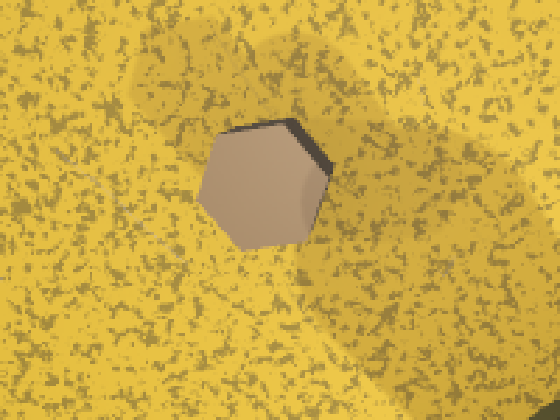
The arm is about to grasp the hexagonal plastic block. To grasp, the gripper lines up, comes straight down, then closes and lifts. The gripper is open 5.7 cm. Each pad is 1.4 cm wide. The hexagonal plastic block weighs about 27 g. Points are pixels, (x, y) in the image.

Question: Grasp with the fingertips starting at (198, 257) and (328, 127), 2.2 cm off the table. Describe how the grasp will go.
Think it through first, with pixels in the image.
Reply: Way in: clear.
The fingers overlap it by 0.7 cm from their tips.
Width at the pads: 3.4 cm
Once gripped, the pads press on it head-on.
Weight: about 27 g
Center of mass: (268, 182), 0.1 cm horizontally from the middle of where it's gripped
The pads can hold that.
Answer: It's held firmly, and lifts cleanly.
